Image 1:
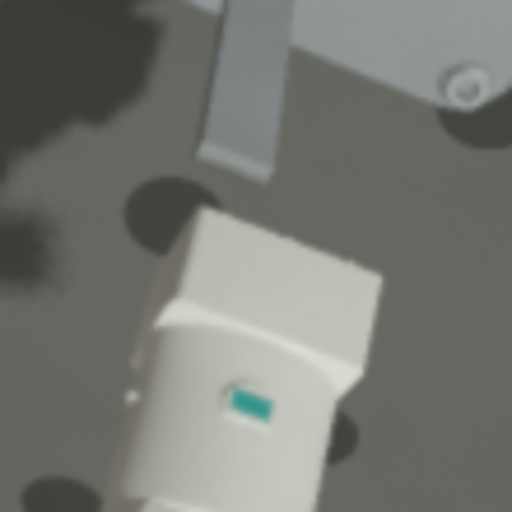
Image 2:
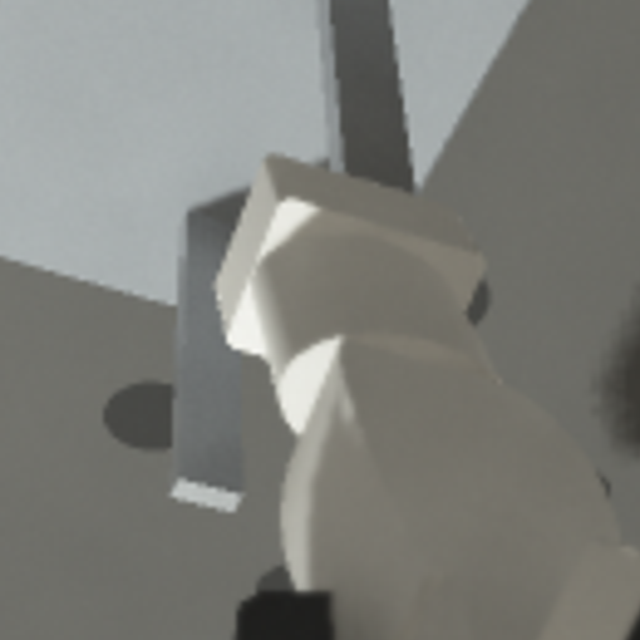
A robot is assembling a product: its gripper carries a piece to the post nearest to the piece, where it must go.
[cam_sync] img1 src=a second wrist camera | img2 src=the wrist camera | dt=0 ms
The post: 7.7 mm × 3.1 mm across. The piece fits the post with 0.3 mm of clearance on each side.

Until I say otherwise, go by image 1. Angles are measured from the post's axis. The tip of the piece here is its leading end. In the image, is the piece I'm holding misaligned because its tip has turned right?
Yes

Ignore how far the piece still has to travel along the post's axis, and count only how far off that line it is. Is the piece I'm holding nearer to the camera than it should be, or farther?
It's farther than it should be.

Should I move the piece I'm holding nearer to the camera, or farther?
I should move it nearer.

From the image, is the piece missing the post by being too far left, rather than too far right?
No

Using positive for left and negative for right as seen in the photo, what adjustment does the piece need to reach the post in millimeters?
+4.7 mm

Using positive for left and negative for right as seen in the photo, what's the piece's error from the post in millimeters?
-4.7 mm

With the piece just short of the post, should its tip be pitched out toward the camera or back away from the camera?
Back away from the camera

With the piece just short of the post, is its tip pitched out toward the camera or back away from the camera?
Out toward the camera

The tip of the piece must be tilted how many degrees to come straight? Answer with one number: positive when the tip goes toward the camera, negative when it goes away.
-16°
